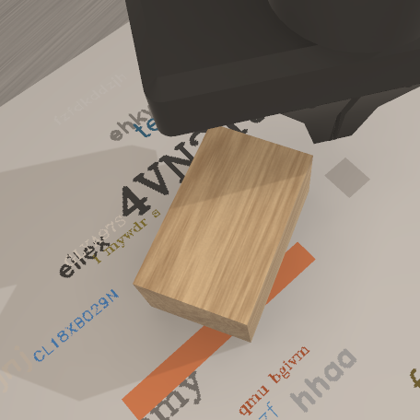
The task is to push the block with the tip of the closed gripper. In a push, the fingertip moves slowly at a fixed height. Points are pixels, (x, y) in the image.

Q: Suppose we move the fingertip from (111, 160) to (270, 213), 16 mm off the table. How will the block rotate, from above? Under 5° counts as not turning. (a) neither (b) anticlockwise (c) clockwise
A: c
